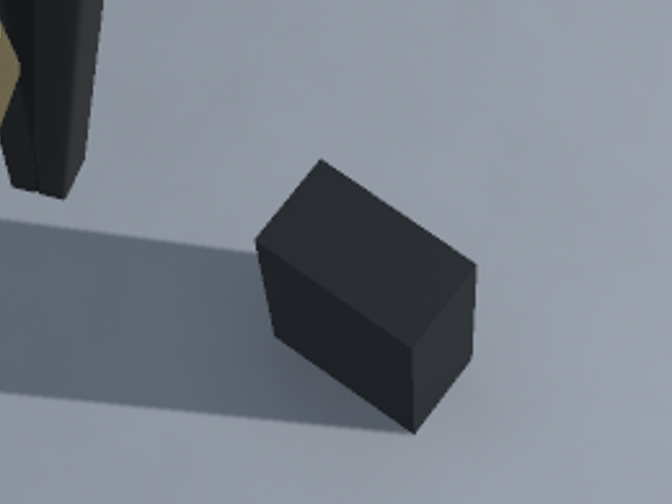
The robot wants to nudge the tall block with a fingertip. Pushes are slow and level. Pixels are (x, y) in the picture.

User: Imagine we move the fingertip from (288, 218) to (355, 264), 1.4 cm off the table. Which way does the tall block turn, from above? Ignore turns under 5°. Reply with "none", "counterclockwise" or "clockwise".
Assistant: clockwise
